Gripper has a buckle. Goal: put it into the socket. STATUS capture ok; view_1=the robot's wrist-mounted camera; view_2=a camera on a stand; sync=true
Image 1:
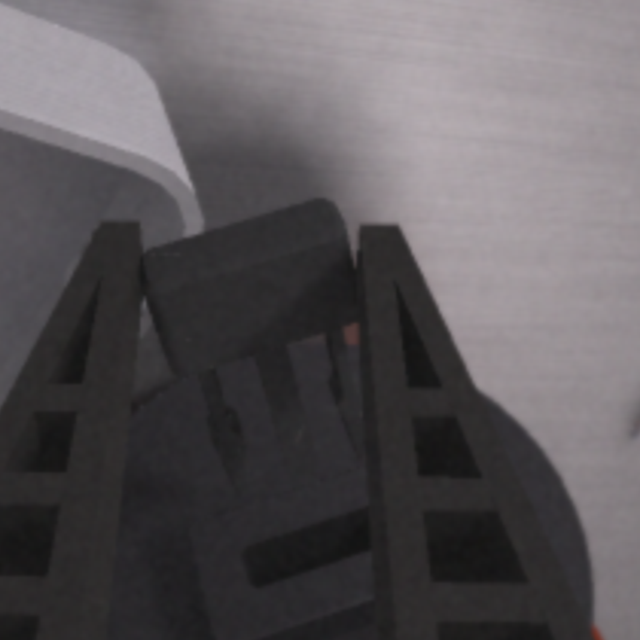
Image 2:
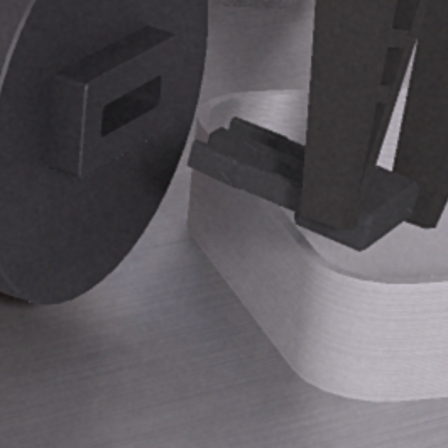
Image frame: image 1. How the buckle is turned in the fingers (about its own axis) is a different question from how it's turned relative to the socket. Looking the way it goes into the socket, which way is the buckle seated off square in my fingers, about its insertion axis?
Counterclockwise

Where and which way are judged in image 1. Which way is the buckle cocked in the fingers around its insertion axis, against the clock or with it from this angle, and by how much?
Against the clock, 13°

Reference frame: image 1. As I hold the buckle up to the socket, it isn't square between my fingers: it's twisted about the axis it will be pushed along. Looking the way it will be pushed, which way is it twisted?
Counterclockwise

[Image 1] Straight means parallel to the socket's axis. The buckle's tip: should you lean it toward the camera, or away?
away

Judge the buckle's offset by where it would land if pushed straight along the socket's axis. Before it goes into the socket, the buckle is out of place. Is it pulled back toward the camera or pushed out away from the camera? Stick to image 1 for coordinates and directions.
Pushed out

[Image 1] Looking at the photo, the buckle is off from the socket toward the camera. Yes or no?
No

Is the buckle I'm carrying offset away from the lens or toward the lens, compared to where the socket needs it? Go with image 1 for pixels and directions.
It's offset away from the lens.

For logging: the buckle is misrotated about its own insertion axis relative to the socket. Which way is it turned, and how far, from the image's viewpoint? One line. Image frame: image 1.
clockwise 3 degrees

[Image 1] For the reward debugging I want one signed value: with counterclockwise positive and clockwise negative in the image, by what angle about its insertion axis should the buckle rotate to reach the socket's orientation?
3°

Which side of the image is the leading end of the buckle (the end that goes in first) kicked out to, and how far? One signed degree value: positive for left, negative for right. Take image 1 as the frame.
-4°
